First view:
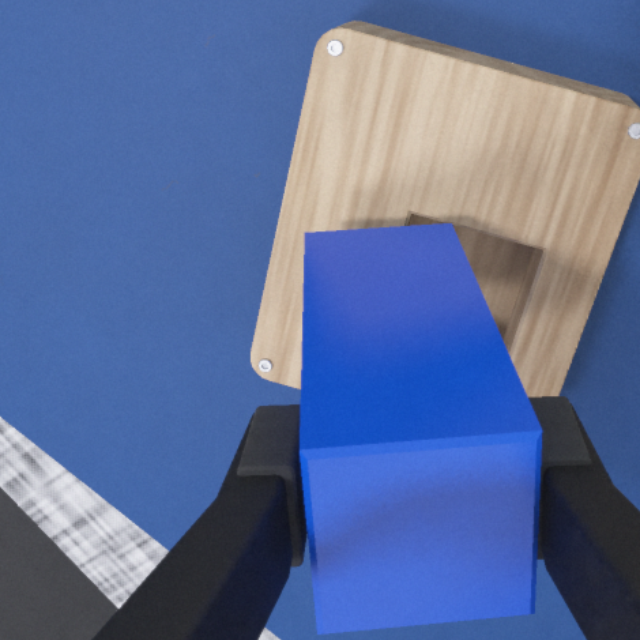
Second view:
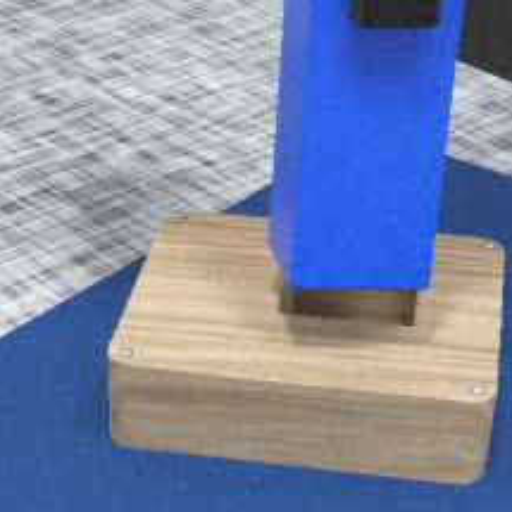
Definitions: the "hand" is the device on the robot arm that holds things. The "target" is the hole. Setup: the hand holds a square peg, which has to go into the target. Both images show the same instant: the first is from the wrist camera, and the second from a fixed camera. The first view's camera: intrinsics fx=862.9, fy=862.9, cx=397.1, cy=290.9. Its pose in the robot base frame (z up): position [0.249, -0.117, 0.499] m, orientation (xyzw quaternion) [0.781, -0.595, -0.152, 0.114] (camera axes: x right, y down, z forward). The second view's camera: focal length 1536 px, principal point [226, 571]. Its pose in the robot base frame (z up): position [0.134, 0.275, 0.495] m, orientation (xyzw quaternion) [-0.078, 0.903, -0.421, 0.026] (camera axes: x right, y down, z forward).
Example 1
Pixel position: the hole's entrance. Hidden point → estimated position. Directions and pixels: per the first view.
[458, 294]
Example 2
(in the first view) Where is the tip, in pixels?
[381, 293]
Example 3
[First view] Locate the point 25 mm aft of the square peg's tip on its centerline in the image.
[388, 334]
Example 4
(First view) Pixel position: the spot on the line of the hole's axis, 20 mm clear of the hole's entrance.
[455, 321]
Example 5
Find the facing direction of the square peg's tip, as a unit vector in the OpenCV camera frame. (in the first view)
[-0.09, -0.41, 0.91]
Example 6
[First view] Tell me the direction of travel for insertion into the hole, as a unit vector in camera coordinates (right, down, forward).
[0.10, -0.36, 0.93]
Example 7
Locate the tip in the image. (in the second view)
[345, 268]
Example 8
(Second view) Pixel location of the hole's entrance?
[352, 284]
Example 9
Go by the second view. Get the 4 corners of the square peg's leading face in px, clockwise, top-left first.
[272, 248], [393, 250], [423, 290], [292, 289]
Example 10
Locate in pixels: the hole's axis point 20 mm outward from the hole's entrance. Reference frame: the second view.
[357, 224]
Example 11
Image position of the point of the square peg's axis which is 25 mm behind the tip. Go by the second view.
[353, 180]
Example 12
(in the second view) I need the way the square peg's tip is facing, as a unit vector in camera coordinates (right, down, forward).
[-0.05, 0.87, 0.48]
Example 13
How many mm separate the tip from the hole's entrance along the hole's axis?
17.0 mm
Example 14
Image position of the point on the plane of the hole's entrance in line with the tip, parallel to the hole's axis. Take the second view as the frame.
[341, 321]
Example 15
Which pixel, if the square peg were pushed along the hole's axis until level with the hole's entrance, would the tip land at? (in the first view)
[388, 271]
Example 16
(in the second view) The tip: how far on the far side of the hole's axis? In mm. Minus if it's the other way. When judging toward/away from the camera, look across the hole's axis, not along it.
-21.4
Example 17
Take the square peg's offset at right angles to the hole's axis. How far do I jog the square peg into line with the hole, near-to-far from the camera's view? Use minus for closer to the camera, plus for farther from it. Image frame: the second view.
+21.4 mm
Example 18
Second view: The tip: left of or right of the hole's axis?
left
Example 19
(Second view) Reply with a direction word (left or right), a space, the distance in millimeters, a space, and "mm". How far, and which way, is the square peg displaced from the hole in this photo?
left 2.3 mm
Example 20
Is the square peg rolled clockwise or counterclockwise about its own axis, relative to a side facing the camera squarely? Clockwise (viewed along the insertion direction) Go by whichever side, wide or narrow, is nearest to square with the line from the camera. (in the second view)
counterclockwise
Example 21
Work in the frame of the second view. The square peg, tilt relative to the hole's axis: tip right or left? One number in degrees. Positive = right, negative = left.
-1
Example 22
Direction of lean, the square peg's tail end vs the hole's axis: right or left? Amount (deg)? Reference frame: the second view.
1° right
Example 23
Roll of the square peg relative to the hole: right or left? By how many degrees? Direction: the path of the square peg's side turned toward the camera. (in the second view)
16° right
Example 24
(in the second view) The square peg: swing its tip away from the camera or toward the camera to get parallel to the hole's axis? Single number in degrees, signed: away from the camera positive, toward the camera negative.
11
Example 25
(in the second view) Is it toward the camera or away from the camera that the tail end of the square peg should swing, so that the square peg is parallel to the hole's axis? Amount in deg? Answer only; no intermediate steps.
11° toward
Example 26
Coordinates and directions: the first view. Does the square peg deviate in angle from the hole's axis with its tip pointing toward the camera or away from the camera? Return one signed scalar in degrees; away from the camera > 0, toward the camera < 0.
-1
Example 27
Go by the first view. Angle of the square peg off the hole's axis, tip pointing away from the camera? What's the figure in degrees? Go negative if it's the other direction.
-1
